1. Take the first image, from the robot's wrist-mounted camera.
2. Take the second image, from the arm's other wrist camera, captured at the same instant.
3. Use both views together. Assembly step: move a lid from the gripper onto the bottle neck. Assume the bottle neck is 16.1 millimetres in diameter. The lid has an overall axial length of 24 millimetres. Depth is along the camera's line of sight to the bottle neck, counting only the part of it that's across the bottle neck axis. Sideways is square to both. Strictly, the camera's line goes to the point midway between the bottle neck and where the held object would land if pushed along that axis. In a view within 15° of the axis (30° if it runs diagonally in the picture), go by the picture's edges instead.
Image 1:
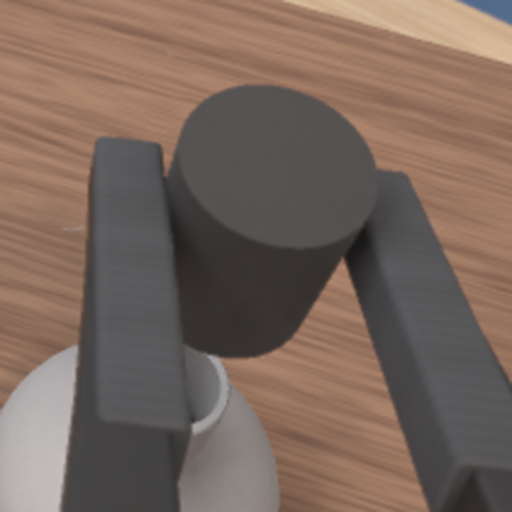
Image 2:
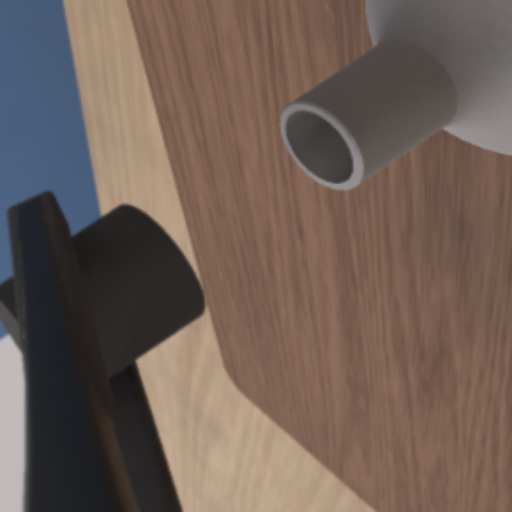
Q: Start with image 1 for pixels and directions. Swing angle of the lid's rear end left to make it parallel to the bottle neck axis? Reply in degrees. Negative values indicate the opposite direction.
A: 0
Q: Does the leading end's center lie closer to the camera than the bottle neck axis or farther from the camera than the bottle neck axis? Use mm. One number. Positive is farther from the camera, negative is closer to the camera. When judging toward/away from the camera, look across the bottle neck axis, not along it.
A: -1.1
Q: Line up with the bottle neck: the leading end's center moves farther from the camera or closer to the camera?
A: farther
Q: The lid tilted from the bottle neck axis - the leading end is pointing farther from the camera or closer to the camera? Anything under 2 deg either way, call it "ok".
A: ok
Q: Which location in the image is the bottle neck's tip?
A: (175, 381)
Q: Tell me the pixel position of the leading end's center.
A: (223, 281)
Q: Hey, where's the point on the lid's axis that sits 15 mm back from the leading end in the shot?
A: (254, 212)
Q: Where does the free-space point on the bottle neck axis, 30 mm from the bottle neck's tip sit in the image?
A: (223, 276)
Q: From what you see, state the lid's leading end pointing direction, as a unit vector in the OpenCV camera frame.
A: [-0.08, 0.60, 0.80]
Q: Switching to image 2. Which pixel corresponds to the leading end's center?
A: (159, 259)
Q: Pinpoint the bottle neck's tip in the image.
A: (318, 147)
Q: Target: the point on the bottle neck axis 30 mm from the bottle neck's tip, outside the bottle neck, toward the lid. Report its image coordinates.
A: (158, 253)
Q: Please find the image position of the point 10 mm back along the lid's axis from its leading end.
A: (105, 295)
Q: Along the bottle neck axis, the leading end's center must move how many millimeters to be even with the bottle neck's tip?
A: 30.7 mm
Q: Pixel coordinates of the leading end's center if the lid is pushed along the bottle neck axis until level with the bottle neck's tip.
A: (324, 149)
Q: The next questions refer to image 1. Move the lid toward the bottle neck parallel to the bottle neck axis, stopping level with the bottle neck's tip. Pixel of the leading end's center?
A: (174, 388)
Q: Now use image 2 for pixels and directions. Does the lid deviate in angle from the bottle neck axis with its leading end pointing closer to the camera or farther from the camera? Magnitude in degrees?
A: 0 deg
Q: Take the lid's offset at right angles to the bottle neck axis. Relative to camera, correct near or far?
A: Far
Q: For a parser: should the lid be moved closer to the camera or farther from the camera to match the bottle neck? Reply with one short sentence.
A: It should be moved farther from the camera.
